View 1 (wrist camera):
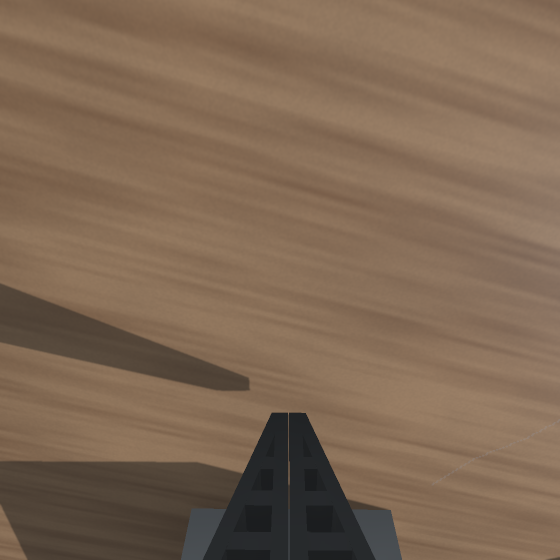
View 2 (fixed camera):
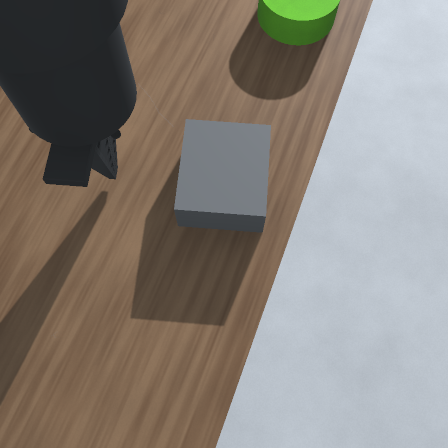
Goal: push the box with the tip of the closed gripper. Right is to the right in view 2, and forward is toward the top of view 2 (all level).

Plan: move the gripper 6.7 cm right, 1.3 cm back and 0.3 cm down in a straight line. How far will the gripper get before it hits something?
About 4.1 cm
